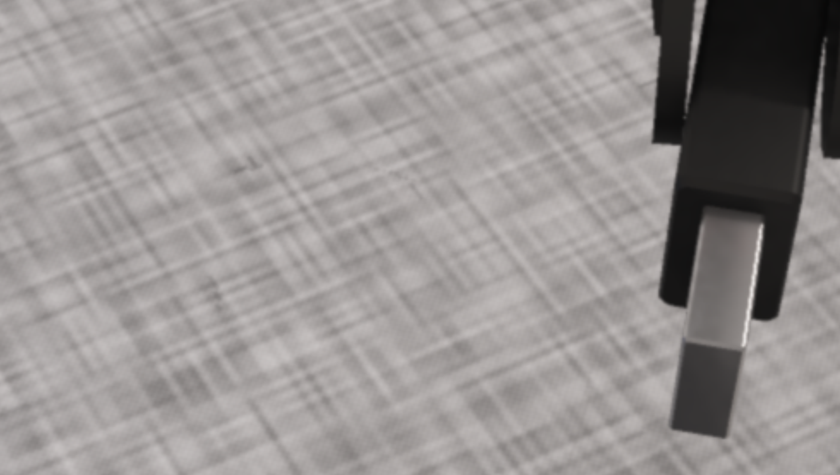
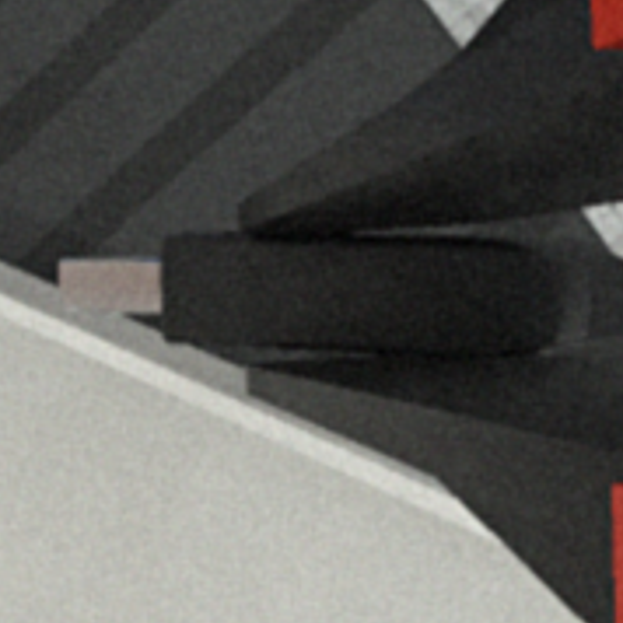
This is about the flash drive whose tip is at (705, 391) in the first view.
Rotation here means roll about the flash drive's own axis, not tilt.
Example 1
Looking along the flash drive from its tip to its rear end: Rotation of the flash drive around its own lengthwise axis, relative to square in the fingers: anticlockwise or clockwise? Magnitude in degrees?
clockwise, 1.8 degrees
